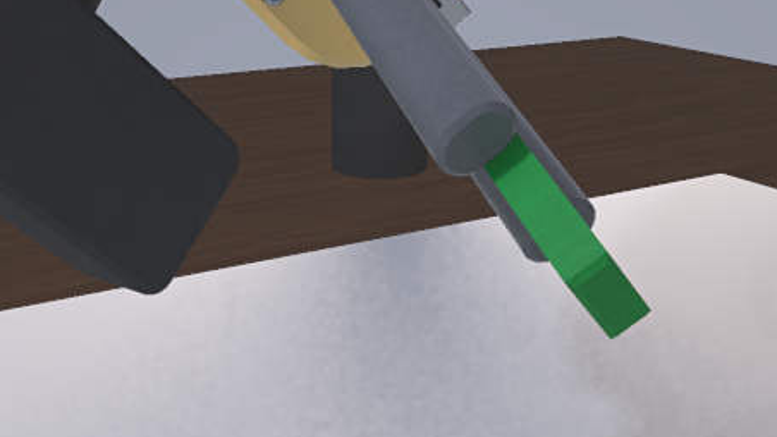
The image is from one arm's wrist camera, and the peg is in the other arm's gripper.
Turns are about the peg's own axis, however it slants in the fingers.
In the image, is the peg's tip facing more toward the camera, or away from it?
Toward

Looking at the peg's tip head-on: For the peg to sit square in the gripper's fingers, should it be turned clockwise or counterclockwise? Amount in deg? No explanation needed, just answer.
Counterclockwise, 3°
